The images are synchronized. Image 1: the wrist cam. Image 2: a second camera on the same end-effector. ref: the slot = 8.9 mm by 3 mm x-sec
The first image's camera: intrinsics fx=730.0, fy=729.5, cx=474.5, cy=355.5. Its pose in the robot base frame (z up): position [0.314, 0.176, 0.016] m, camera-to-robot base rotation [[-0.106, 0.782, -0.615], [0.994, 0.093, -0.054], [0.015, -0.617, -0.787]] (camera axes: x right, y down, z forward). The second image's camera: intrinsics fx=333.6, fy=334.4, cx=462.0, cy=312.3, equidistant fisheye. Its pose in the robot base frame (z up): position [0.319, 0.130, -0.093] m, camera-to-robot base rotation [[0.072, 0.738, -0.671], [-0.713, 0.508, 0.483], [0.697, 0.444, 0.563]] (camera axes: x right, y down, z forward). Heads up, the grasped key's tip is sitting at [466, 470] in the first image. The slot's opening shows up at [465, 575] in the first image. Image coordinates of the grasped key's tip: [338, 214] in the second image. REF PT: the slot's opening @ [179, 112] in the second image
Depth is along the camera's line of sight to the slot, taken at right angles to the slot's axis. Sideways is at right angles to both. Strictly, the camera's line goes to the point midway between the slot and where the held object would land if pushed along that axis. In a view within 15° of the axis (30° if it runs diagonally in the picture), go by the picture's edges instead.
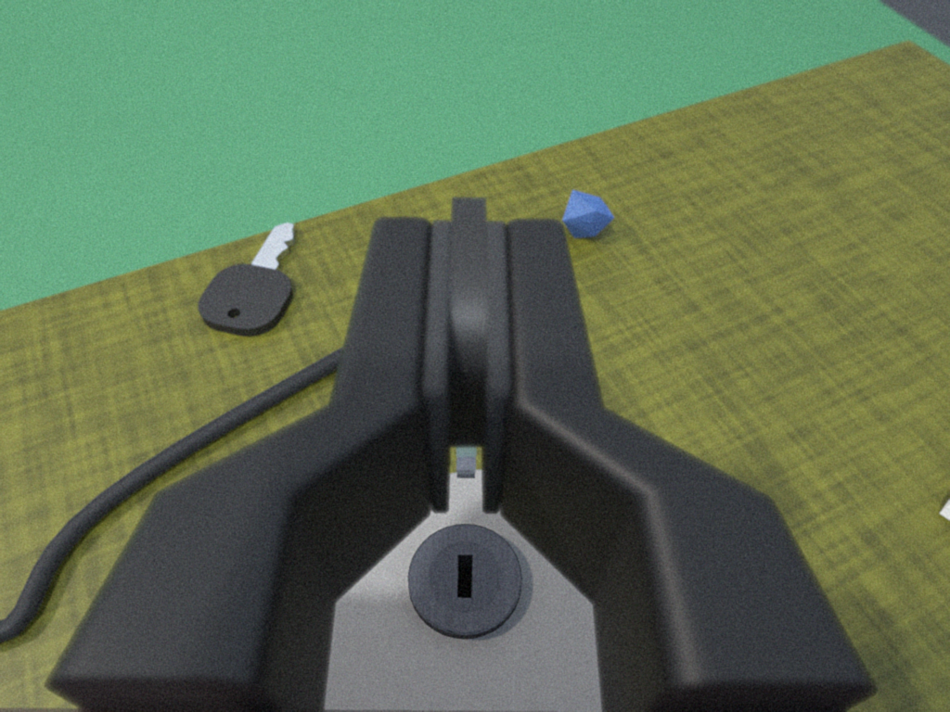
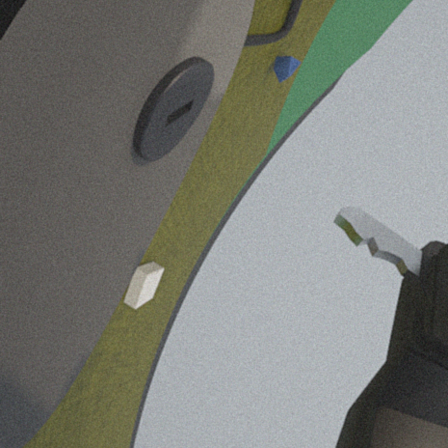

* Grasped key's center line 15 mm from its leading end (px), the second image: [392, 250]
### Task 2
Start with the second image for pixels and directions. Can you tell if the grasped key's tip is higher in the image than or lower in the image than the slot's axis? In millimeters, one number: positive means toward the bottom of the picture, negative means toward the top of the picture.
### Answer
-0.1
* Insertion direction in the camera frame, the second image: [-0.70, -0.44, -0.56]
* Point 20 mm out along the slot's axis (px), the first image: [465, 533]
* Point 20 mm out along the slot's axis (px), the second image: [249, 157]
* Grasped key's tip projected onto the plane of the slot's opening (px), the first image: [464, 575]
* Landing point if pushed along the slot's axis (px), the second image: [179, 112]
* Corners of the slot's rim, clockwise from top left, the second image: [167, 115], [194, 98], [190, 110], [164, 127]
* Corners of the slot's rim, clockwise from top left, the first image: [457, 554], [472, 554], [472, 597], [457, 597]
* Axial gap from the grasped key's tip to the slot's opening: 43.0 mm
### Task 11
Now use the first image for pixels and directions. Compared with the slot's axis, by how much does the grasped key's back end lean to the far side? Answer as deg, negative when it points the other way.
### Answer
0
